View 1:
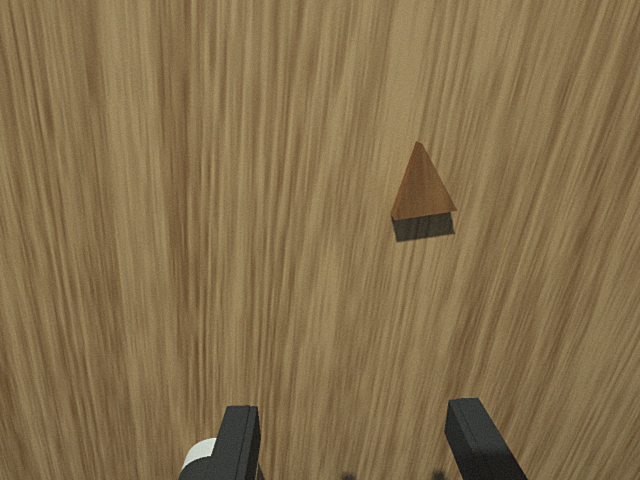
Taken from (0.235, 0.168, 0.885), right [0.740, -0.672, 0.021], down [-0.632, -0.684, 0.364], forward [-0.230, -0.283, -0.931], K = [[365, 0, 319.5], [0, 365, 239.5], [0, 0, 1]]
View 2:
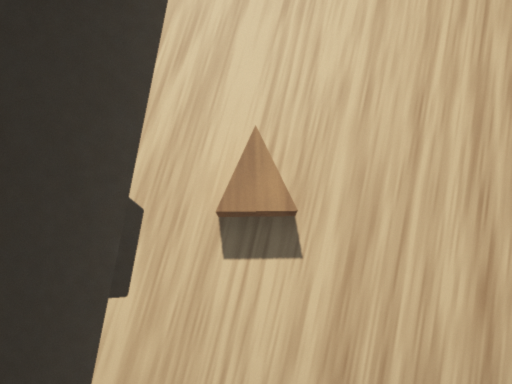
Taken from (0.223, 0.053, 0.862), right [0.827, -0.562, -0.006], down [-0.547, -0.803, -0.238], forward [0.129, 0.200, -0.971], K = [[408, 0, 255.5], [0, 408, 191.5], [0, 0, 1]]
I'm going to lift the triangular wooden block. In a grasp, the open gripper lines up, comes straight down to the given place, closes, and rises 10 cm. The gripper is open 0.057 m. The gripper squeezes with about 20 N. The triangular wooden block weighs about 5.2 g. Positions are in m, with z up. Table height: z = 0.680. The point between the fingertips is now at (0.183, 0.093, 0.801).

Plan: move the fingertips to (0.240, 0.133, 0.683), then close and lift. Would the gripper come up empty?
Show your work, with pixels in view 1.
Open fingertips: (309, 144) and (414, 141)
Their height above the table: 0.003 m
Way in: a finger hits the triangular wooden block at (422, 144).
Answer: Yes

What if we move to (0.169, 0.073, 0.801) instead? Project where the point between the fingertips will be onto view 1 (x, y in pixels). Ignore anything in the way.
(361, 473)

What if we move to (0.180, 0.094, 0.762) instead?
(335, 341)

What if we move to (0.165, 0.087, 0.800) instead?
(322, 453)
